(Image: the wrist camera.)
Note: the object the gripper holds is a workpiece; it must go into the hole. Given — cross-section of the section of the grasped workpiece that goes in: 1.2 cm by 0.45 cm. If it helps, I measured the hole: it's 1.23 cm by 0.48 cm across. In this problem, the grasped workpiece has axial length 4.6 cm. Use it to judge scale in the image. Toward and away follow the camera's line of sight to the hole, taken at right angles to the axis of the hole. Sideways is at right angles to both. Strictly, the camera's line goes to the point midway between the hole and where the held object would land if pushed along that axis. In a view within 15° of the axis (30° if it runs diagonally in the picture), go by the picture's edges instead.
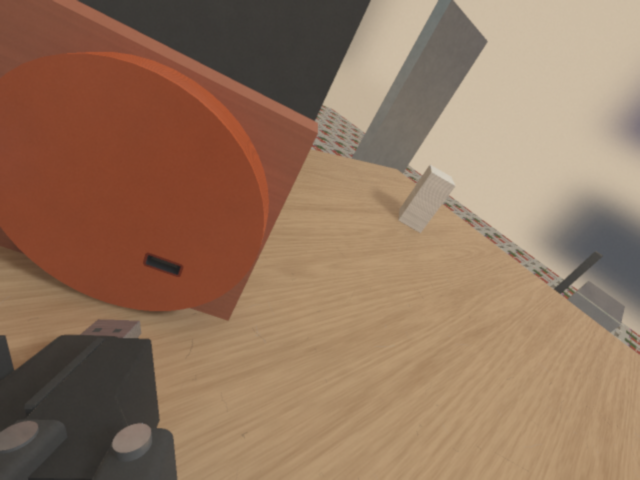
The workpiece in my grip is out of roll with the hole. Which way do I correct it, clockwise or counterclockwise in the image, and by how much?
Clockwise, by 23°.

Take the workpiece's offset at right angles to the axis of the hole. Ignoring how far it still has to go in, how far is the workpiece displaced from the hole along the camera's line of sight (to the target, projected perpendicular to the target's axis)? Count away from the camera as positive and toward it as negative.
-1.5 mm

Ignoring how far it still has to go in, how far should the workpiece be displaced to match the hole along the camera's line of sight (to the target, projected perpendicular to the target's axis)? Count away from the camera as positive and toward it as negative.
+1.5 mm

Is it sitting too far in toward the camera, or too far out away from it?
Too far in toward the camera

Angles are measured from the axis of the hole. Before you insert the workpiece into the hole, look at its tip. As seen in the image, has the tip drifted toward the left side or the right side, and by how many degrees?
The right side, 8 degrees

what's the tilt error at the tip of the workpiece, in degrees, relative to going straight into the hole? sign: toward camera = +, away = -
-12°

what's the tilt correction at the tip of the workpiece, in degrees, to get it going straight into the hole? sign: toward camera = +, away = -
+12°

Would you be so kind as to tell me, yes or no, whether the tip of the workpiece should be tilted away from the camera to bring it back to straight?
No
